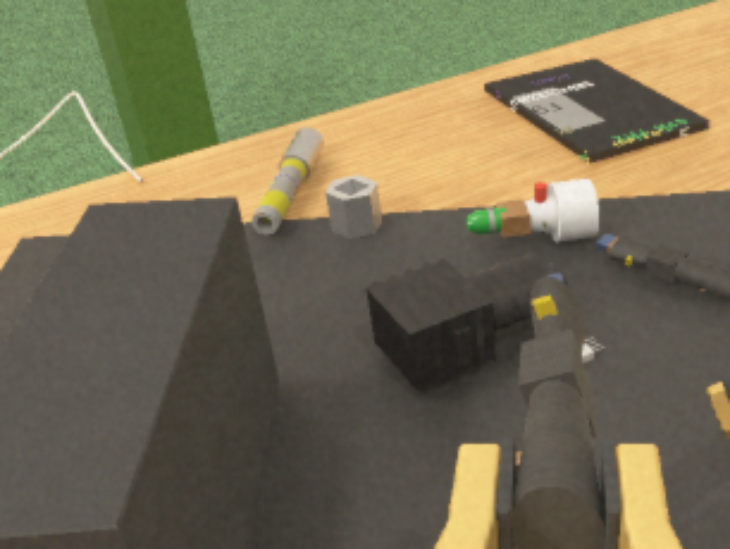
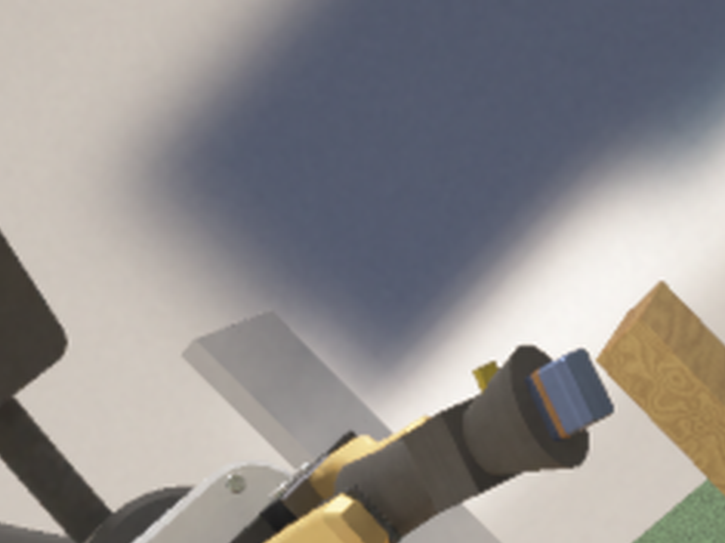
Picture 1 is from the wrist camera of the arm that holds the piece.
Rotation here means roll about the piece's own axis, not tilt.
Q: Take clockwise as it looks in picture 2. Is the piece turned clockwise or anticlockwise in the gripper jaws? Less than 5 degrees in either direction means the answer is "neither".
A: clockwise

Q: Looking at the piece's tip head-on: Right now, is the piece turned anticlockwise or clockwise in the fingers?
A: clockwise
